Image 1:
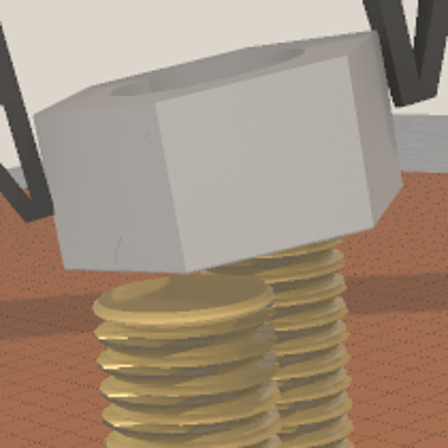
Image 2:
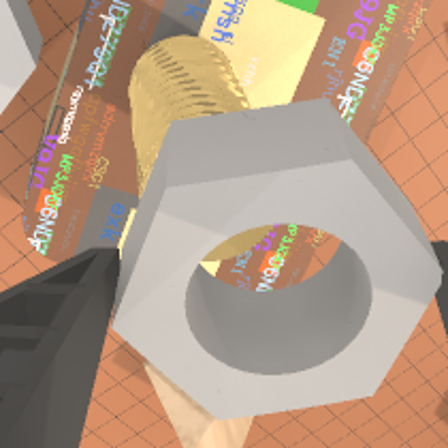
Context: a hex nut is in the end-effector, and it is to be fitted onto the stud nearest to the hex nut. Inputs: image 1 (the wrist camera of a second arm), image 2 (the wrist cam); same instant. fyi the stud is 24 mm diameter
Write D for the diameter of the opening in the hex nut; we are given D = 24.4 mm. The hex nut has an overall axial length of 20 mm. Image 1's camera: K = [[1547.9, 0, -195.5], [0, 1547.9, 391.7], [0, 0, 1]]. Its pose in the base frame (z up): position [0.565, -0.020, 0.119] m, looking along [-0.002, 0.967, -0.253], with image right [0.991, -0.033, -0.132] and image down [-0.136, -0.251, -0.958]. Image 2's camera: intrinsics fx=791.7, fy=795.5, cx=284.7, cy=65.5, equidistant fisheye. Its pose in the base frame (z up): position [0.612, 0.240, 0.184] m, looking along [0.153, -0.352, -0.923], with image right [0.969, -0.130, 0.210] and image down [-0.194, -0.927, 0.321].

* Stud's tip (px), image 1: [181, 292]
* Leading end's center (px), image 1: [233, 229]
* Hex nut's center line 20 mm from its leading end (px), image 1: [205, 75]
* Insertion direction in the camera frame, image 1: [0.13, 0.96, 0.25]
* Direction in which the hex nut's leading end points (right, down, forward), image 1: [0.24, 0.94, 0.24]
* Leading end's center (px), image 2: [266, 225]
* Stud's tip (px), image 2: [213, 202]
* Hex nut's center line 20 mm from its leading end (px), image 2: [279, 302]
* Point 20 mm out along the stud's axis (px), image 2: [233, 271]
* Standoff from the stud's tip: 7.7 mm
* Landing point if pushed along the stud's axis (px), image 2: [257, 201]
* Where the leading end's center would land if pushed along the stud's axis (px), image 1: [236, 287]

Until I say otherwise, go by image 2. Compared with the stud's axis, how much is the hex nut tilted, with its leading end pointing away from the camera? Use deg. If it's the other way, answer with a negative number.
2

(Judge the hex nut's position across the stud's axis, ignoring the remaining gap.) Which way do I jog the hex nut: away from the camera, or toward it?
toward

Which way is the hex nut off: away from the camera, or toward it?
away

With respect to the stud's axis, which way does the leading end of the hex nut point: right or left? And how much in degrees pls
Right, 6°

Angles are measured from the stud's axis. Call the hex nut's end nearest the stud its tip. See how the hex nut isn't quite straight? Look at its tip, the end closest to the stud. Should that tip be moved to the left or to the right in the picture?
Left

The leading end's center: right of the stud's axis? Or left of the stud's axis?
Right

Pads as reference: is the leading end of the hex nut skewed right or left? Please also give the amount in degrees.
Left, 5°
